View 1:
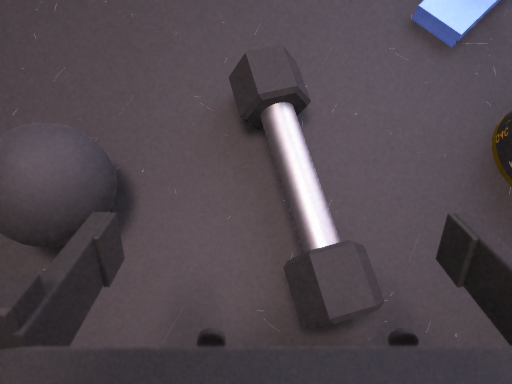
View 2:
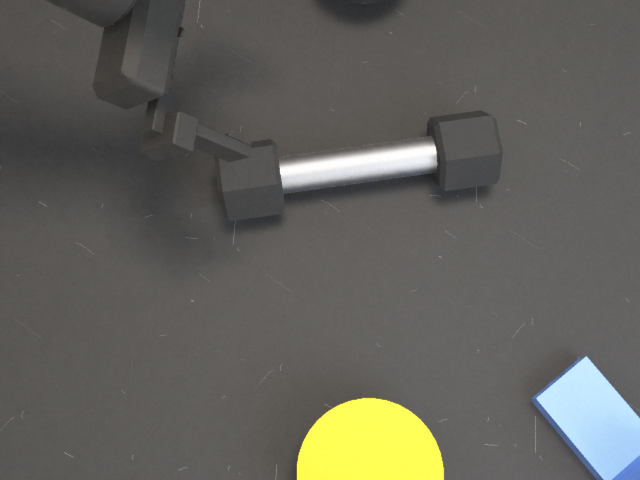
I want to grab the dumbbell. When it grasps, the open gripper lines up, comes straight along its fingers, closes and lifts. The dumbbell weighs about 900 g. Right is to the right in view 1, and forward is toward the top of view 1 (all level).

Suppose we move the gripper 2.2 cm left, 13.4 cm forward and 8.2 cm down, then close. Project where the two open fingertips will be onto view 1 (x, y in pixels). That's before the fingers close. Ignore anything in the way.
(154, 64) and (312, 65)

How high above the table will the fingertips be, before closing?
4.2 cm

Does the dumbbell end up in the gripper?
No

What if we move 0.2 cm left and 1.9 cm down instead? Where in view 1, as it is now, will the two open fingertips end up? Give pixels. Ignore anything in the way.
(133, 247) and (410, 247)

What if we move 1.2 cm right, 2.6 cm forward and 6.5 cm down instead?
(192, 213) and (393, 214)

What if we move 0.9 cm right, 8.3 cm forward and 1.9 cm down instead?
(177, 64) and (408, 66)

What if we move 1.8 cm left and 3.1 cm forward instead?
(81, 149) and (375, 150)

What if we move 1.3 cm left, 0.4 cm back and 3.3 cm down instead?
(115, 262) and (370, 262)

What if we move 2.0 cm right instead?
(182, 235) and (501, 236)

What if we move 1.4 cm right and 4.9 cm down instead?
(188, 259) and (418, 259)
